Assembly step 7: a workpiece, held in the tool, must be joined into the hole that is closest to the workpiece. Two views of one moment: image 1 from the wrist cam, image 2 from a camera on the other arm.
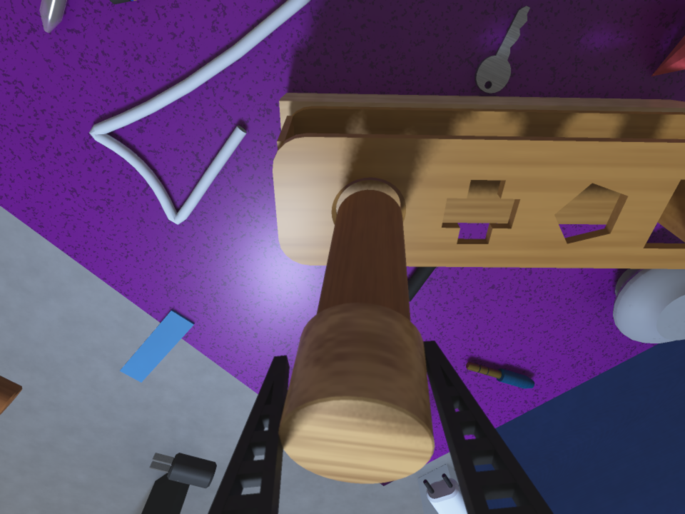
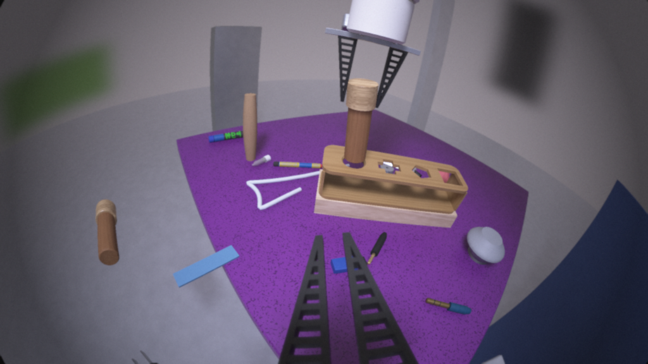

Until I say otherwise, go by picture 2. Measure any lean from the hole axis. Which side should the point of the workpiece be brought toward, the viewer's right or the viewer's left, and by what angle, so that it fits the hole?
The viewer's left, 5°
